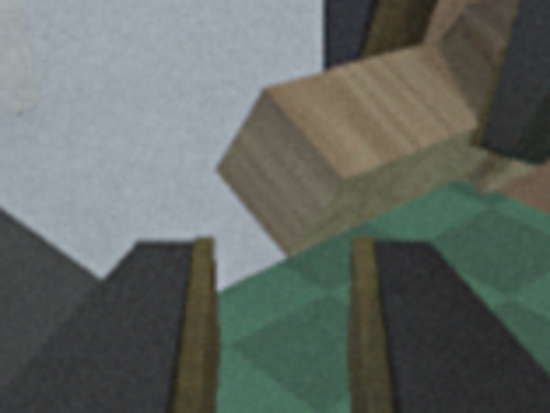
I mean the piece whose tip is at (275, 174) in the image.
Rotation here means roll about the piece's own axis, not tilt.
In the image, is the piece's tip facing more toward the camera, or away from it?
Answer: toward
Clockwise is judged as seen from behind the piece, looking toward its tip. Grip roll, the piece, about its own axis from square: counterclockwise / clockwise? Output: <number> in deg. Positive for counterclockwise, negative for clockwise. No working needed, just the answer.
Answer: 30
